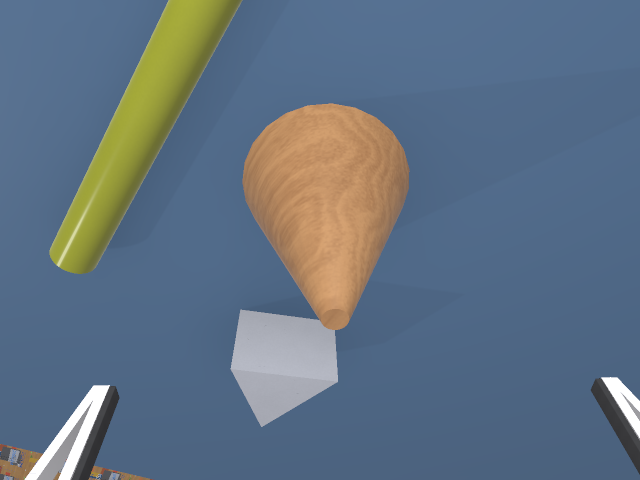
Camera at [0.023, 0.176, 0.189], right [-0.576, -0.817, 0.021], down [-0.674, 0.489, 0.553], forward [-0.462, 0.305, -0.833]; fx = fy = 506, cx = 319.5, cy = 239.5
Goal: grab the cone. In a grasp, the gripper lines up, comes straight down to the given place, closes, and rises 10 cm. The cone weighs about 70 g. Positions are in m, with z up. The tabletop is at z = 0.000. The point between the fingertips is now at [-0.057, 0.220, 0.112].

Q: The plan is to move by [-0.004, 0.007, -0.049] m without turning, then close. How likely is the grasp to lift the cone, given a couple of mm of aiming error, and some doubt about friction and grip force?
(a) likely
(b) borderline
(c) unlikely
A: a
